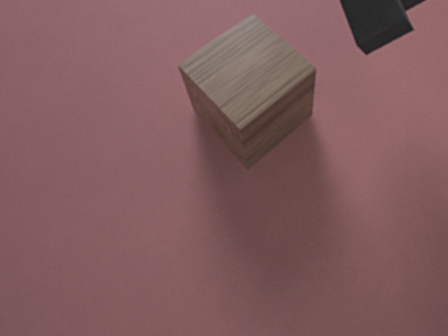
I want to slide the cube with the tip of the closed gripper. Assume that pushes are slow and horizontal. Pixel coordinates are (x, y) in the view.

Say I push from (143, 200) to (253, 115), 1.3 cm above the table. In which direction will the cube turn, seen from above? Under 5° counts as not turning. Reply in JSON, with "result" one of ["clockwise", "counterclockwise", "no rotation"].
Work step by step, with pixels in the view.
In the view, it goes mostly right.
The center of mass is at (250, 91). Projected to the push's height, it's at (250, 96).
The push's line passes below the center of mass.
Pushing right, below the center of mass, turns it counterclockwise.
Answer: {"result": "counterclockwise"}
